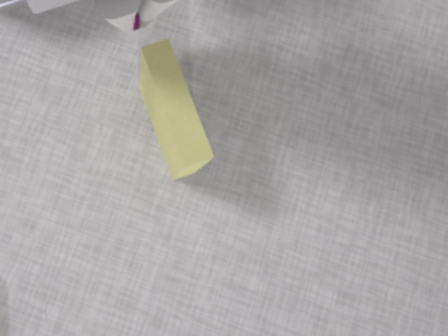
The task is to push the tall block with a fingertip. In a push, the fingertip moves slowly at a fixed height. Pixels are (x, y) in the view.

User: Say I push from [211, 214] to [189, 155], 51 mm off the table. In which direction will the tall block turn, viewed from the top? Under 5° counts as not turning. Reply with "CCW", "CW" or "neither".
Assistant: neither
